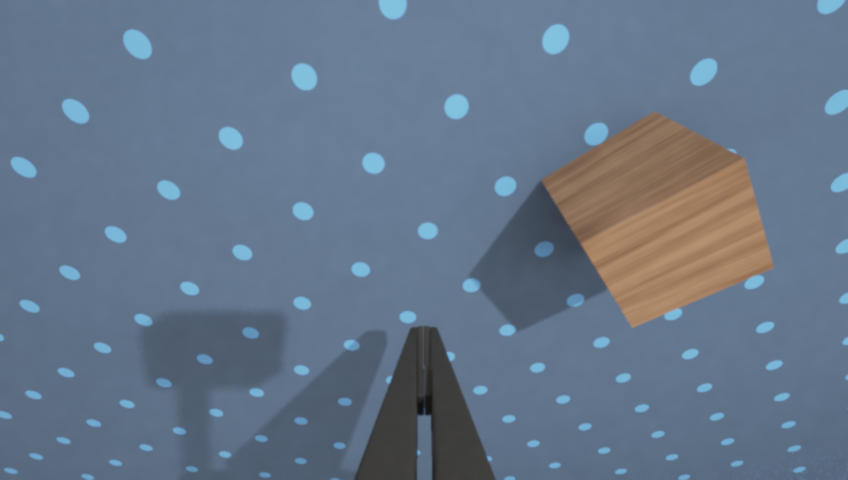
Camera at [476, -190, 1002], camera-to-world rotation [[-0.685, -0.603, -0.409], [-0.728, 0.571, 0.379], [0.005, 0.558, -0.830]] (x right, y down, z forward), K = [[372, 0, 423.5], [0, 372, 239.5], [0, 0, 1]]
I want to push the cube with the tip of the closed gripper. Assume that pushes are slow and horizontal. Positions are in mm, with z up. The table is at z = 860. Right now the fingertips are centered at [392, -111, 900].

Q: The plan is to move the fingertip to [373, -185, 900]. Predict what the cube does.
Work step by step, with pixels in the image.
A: The push goes from [423, 335] to [616, 263].
In the image, it goes mostly right.
The center of mass is at [643, 218]. Projected to the push's height, it's at [667, 243].
The push's line passes through the center of mass.
Pushing right, through the center of mass, slides it with almost no turn.
Answer: It slides along with almost no turn.

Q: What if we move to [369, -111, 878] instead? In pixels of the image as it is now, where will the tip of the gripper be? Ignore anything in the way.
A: [456, 325]

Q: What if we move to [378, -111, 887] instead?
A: [445, 327]
